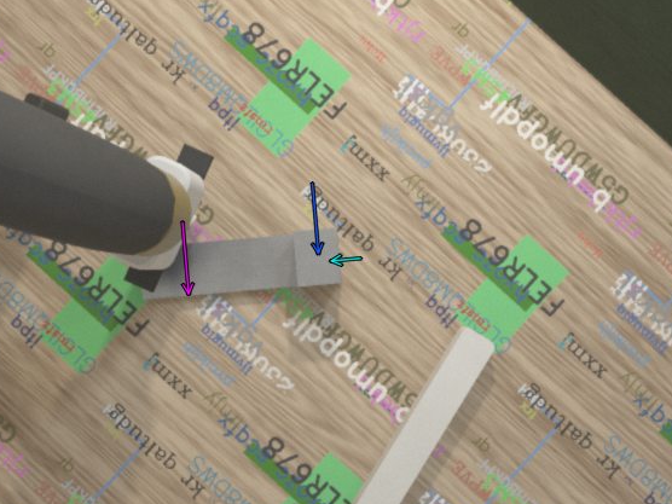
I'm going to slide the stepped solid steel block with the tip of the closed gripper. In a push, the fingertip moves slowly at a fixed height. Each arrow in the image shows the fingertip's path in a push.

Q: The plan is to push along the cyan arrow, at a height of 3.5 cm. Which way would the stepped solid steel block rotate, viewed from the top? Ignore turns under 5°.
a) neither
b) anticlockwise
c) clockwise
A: a
